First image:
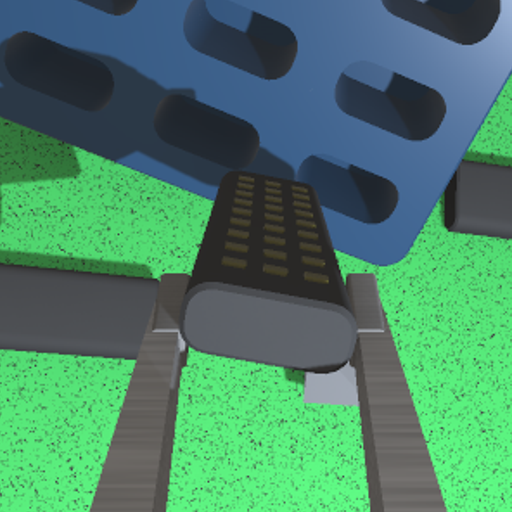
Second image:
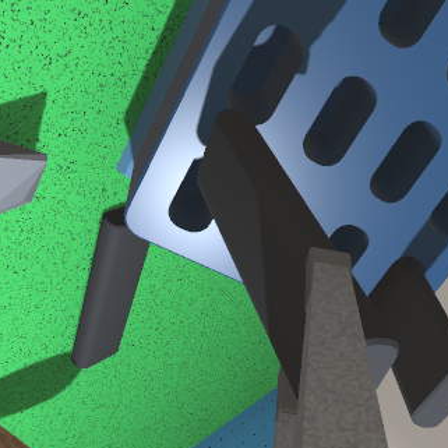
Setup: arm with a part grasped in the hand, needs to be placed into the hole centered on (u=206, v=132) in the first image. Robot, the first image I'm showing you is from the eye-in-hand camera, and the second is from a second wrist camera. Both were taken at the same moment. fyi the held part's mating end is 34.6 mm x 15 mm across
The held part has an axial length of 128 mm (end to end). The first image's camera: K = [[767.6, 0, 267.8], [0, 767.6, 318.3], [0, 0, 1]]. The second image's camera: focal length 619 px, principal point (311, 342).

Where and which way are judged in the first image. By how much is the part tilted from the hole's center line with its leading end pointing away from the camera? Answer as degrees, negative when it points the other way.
15
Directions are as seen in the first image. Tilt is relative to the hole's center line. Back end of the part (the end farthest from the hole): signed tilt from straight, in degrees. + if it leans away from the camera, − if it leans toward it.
-15°
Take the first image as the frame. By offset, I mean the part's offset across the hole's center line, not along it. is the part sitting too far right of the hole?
yes
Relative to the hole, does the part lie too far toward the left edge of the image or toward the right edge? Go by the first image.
It lies too far toward the right edge.
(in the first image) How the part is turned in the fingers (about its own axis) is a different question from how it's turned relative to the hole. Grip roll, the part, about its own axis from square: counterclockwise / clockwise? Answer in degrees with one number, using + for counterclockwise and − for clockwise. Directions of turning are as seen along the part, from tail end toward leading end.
-11
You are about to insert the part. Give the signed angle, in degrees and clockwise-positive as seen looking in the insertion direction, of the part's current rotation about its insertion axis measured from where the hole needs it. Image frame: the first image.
-11°
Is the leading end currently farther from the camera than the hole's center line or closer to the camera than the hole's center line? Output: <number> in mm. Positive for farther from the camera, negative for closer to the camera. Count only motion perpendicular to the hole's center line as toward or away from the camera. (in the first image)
6.1
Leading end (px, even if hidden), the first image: (268, 197)
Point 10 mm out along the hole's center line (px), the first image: (202, 142)
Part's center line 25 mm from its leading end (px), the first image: (268, 213)
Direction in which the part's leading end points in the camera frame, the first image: [0.00, -0.35, 0.94]
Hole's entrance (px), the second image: (265, 77)
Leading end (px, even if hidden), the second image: (222, 151)
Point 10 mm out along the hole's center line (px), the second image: (267, 84)
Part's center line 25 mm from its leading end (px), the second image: (241, 184)
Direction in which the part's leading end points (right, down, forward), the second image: [-0.35, -0.68, 0.65]
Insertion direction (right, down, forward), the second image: [-0.15, -0.60, 0.78]
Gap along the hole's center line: 20.6 mm
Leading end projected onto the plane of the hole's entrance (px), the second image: (221, 133)
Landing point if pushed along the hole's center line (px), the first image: (273, 173)
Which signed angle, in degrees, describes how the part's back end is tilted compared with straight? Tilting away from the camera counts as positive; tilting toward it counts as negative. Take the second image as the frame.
+10°
